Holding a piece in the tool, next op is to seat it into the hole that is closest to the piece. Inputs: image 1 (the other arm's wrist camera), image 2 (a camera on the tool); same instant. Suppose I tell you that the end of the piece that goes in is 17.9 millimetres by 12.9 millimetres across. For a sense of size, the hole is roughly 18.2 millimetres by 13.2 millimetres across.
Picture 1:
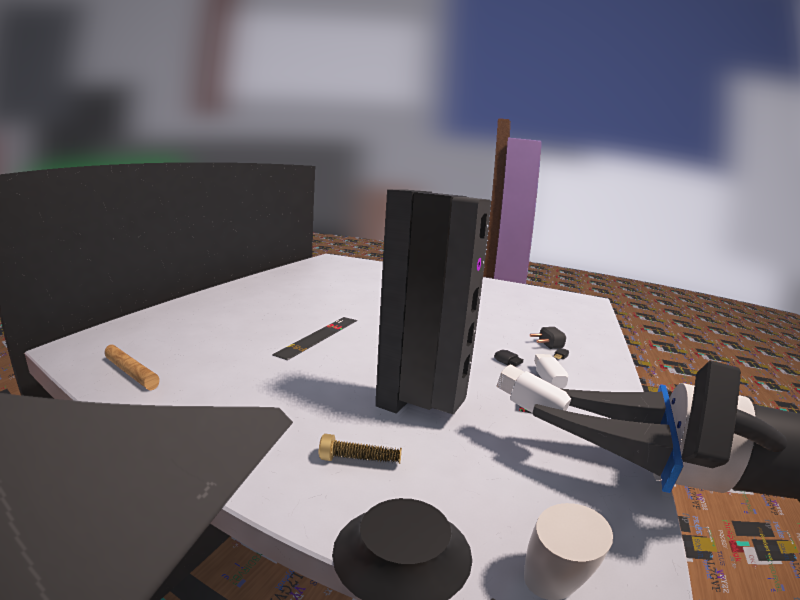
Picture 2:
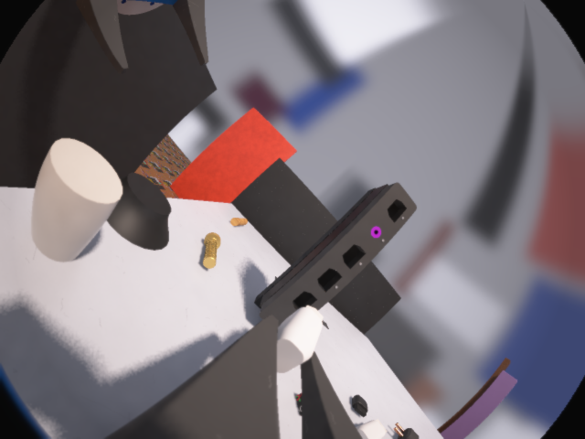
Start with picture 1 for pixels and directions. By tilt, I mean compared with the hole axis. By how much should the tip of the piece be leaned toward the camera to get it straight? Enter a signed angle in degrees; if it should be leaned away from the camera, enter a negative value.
10.9°
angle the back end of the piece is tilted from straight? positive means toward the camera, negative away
+10.9°
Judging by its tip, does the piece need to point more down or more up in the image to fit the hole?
down
